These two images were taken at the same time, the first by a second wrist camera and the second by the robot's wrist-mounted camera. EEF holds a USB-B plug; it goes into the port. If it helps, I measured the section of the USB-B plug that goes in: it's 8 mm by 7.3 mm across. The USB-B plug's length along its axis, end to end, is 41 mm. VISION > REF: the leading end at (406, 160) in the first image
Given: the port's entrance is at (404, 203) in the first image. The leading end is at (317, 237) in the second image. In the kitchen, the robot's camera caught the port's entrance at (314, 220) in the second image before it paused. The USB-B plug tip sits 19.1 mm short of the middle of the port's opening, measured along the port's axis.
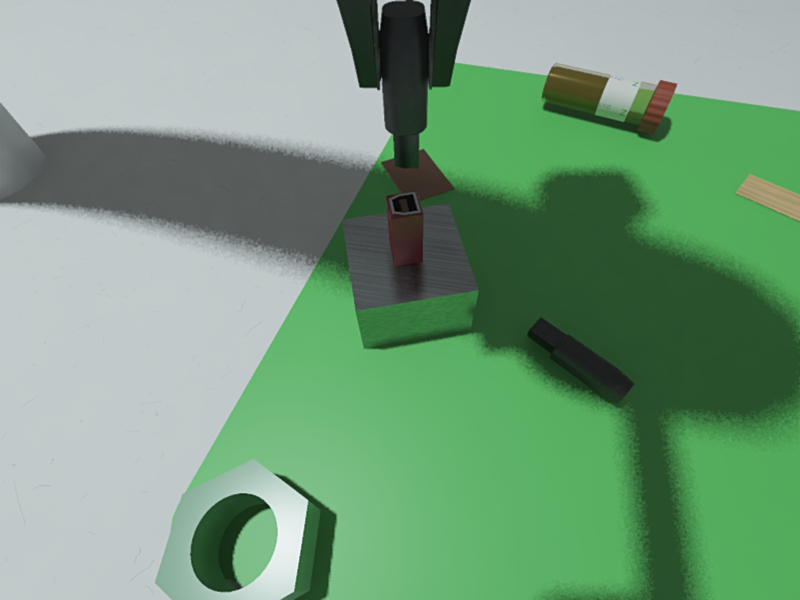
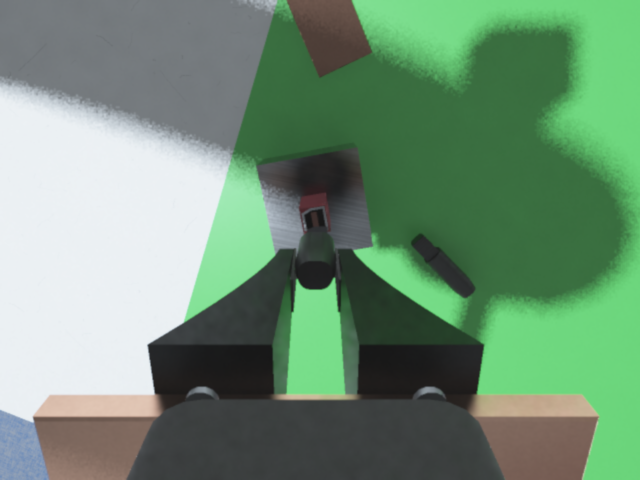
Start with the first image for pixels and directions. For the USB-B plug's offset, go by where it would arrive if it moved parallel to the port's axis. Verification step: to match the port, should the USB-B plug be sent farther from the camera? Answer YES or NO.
YES
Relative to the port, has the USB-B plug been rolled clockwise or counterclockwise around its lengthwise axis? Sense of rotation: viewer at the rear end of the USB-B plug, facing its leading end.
Clockwise
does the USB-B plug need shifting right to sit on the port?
no
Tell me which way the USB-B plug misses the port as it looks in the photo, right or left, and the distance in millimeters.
Right, 1.2 millimeters
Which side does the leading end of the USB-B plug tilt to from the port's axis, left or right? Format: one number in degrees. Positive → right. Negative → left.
0.0
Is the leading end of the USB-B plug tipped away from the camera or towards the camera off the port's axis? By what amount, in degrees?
0.0°
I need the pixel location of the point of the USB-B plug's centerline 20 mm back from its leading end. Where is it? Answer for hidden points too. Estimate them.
(405, 97)
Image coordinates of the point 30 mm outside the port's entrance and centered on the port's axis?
(401, 124)
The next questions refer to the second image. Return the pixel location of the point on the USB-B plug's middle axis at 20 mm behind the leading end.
(316, 253)
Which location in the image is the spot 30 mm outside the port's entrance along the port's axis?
(313, 240)
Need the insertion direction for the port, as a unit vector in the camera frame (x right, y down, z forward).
[0.02, -0.27, 0.96]
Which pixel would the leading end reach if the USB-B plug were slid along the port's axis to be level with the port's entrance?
(317, 224)
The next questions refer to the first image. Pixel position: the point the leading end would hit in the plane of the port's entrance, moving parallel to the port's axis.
(407, 207)
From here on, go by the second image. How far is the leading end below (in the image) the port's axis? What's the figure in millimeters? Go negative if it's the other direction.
1.7
